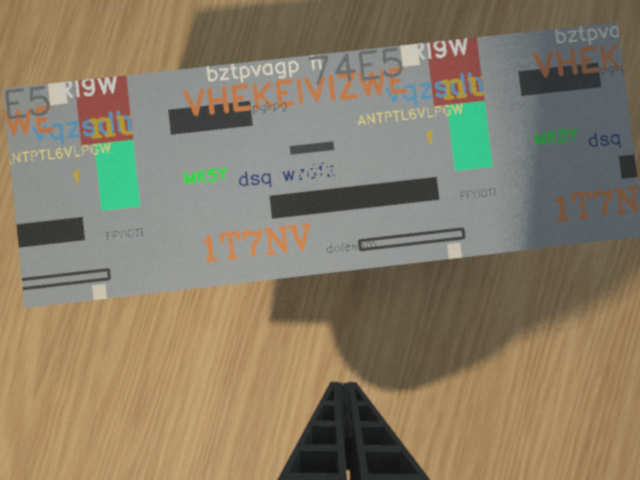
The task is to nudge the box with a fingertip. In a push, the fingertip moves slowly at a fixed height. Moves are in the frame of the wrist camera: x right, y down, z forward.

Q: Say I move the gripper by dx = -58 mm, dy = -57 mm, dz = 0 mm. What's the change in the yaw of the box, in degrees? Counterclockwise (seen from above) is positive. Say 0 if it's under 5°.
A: -16
